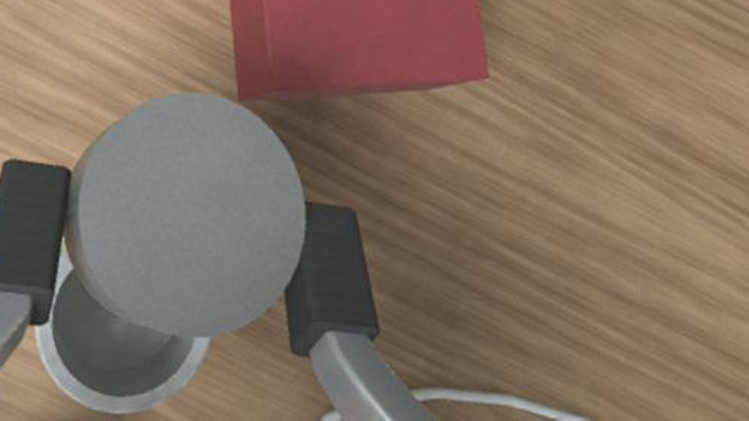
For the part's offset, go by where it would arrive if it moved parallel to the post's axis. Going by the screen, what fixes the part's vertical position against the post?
Bring it lower
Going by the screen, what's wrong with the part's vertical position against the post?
It's high
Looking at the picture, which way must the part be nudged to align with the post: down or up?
Down
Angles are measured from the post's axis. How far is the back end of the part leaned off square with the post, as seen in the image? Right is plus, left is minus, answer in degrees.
7.7°
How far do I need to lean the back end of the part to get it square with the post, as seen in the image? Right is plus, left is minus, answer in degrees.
-7.7°
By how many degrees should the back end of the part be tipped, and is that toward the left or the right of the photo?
7.7°, toward the left.
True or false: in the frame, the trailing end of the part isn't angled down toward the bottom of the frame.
True
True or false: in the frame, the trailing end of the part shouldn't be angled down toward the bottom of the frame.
False
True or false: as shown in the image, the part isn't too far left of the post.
True
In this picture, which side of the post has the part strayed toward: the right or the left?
It has strayed toward the right.
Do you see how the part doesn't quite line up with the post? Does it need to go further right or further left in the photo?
It needs to go further left.
